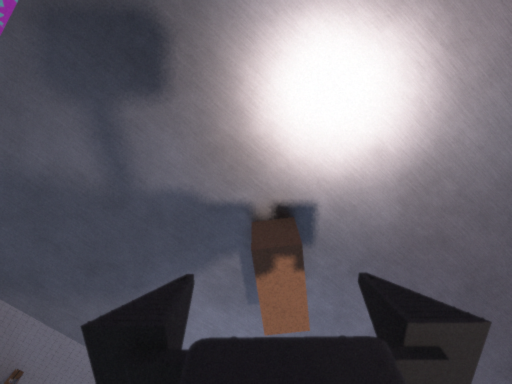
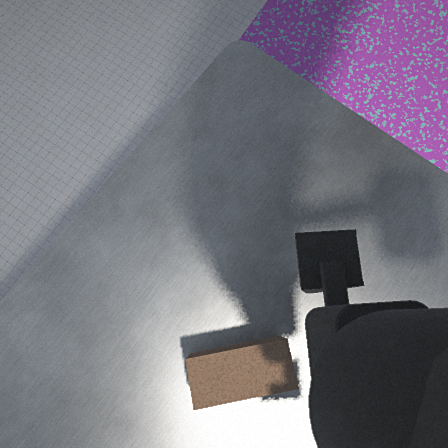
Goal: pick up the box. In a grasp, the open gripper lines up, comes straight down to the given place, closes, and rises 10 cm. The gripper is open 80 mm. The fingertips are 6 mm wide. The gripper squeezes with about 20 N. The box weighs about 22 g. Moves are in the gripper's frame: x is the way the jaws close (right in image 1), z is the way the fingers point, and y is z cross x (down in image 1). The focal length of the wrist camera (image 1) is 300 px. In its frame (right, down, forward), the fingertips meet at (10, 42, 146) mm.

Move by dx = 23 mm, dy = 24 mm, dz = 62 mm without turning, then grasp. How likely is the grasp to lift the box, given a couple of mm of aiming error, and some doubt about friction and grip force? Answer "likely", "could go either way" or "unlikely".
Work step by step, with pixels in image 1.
Open fingertips: (245, 253) and (358, 252)
Their height above the table: 20 mm
Way in: clear.
The fingers overlap it by 20 mm from their tips.
Width at the pads: 33 mm
Once gripped, the pads press on it about 5° from head-on.
Weight: about 22 g
Center of mass: (279, 274), 18 mm horizontally from the middle of where it's gripped
The pads can hold that.
Answer: likely
